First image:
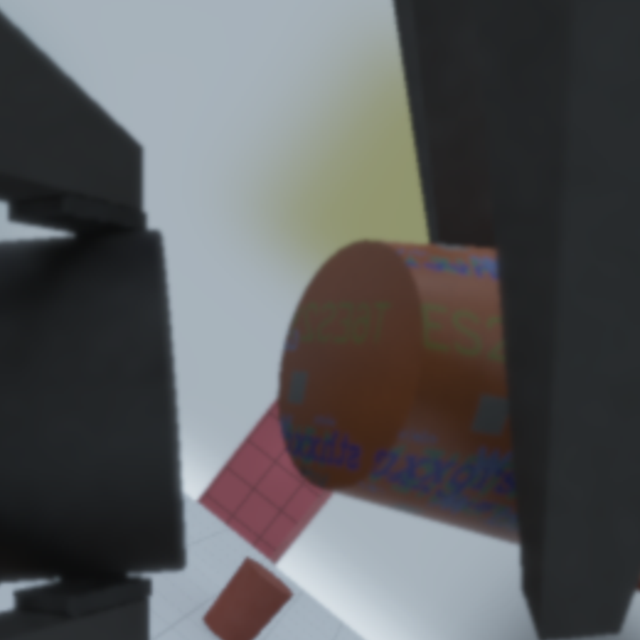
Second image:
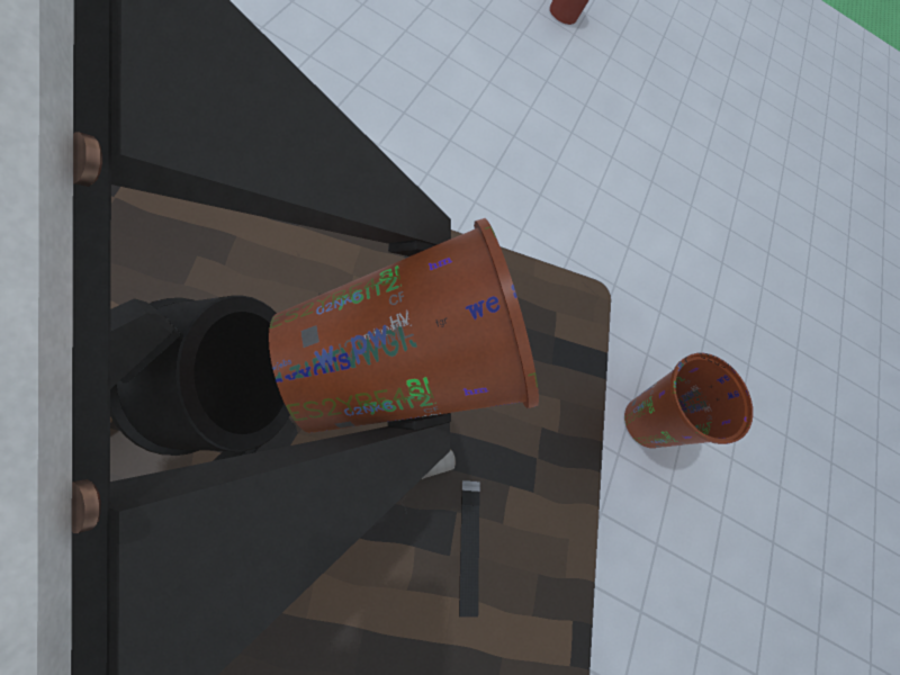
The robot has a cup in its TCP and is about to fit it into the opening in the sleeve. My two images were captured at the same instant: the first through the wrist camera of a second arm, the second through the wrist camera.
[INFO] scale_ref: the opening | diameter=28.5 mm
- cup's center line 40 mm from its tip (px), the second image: [477, 321]
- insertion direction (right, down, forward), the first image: [-1.00, 0.07, 0.03]
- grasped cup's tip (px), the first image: [343, 364]
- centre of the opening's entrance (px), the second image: [247, 372]
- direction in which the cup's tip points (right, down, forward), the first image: [-0.91, -0.14, -0.38]

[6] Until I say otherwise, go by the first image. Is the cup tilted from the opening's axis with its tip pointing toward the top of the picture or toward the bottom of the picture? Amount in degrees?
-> up, 12°
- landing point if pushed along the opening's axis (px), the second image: [236, 375]
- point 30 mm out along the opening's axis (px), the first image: [456, 379]
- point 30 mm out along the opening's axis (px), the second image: [352, 367]

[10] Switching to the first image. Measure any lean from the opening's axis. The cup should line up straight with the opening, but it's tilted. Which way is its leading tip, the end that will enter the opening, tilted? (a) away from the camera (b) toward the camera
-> b

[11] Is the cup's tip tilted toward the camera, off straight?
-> Yes.
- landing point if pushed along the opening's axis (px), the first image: [172, 377]
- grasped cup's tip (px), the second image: [297, 372]
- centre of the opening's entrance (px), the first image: [173, 400]
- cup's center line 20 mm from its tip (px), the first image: [495, 392]
